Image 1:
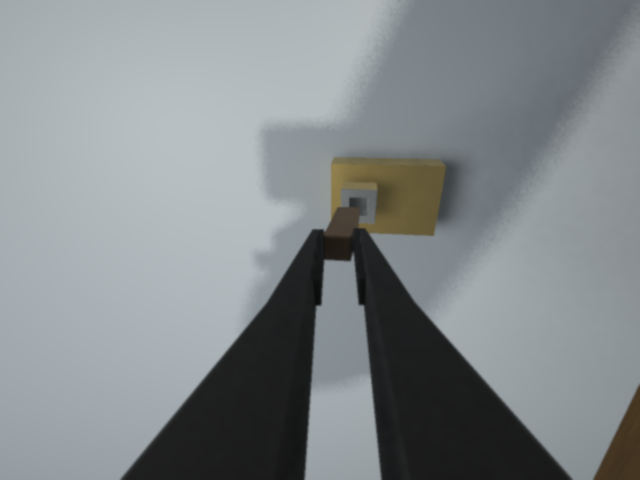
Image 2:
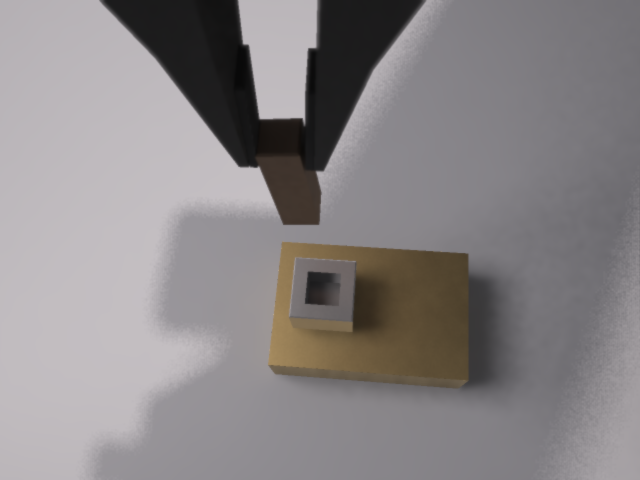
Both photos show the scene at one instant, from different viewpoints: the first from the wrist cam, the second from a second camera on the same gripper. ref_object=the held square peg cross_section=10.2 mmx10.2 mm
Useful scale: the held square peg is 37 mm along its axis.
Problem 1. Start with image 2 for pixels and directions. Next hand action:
Swing the held square peg's tail end 4° to the right and 4° toward the viewer, pivoting on its leading end. Roll it 2° clockwise, as seen from its tail end. Move the held square peg 2 mm to the right and 11 mm toward the viewer. Then push it straight in.
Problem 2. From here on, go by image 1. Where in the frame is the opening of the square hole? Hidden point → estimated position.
[358, 206]
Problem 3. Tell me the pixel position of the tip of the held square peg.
[348, 217]
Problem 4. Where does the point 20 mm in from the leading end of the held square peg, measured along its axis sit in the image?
[343, 232]
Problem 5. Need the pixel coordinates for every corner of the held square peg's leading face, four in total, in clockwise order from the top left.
[338, 207], [358, 208], [358, 226], [339, 225]
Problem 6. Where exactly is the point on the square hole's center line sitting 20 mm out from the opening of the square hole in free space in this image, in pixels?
[358, 218]
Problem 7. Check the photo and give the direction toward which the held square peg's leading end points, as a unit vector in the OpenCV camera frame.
[0.19, -0.40, 0.90]
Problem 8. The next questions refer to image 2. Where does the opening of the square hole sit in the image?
[323, 288]
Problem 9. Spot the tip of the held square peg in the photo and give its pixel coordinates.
[302, 209]
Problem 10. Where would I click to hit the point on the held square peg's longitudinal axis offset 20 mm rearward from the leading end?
[291, 173]
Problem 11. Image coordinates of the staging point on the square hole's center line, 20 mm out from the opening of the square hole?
[320, 270]
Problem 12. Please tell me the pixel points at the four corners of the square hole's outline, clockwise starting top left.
[307, 271], [341, 273], [338, 306], [304, 303]
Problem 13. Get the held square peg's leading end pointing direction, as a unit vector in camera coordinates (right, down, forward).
[0.12, 0.40, 0.91]
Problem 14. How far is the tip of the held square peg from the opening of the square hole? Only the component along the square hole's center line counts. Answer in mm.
44 mm
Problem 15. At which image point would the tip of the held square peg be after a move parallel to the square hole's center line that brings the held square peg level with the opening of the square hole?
[311, 260]
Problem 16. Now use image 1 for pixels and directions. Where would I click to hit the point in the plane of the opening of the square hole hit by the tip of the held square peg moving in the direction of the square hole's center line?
[351, 190]
